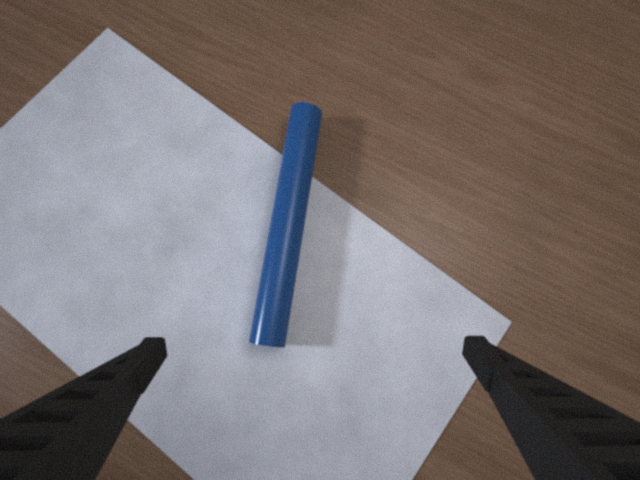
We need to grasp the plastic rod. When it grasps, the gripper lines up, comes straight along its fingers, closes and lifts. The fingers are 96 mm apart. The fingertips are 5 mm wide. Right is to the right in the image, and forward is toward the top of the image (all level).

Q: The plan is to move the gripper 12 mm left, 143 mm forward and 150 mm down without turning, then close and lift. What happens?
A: It's held firmly, and lifts cleanly.

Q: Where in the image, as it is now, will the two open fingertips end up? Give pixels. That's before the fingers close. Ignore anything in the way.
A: (242, 149) and (359, 149)
